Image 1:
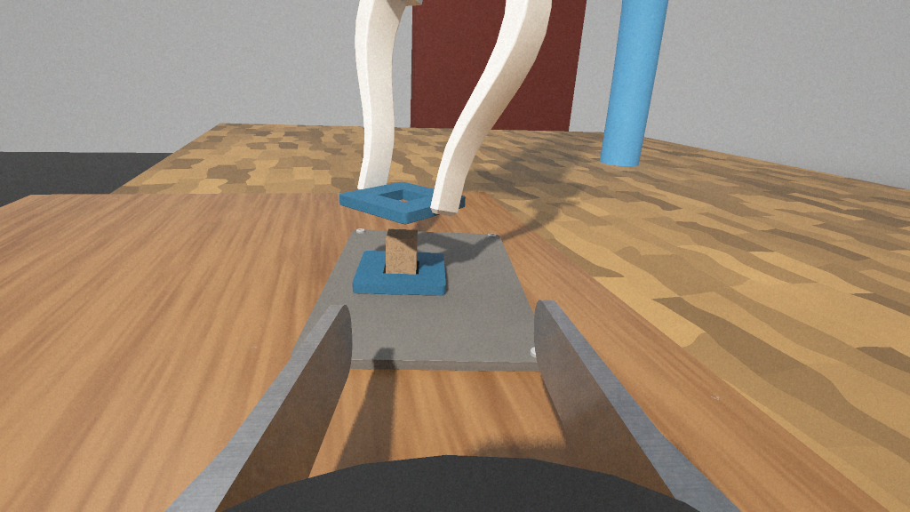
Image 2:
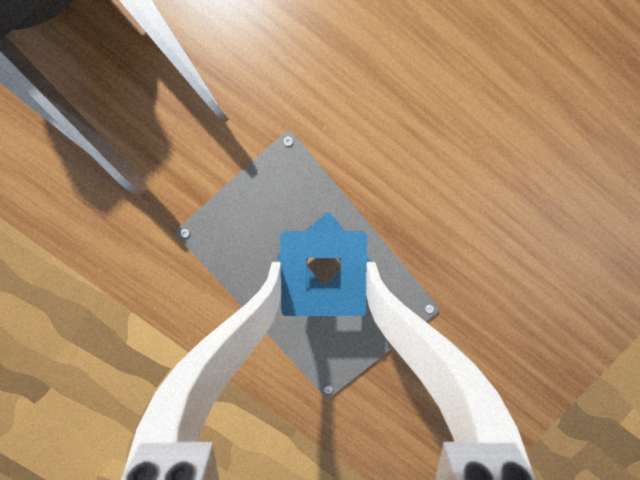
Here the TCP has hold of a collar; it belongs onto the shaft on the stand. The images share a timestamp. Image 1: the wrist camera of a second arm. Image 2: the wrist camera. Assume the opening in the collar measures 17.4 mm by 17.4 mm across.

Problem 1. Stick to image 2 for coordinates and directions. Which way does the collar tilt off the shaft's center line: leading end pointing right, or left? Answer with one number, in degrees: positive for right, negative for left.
0
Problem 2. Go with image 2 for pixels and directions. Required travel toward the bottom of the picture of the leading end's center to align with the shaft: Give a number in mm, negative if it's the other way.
+0.5
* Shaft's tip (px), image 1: [402, 234]
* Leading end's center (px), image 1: [403, 205]
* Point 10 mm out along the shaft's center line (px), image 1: [402, 214]
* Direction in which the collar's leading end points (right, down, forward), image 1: [-0.05, 0.93, 0.36]
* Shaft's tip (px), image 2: [325, 267]
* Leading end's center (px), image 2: [323, 272]
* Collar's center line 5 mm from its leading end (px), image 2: [323, 274]
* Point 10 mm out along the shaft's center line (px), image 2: [325, 271]
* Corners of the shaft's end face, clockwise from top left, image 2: [306, 265], [326, 249], [343, 268], [323, 285]
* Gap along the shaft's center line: 14.6 mm
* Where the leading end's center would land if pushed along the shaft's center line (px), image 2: [323, 266]
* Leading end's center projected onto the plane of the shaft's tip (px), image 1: [403, 234]
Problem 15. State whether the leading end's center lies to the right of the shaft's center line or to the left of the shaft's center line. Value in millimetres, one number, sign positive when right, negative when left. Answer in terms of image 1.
+0.4
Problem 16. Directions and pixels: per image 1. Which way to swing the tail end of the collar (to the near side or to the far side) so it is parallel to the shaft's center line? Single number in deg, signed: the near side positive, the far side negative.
0
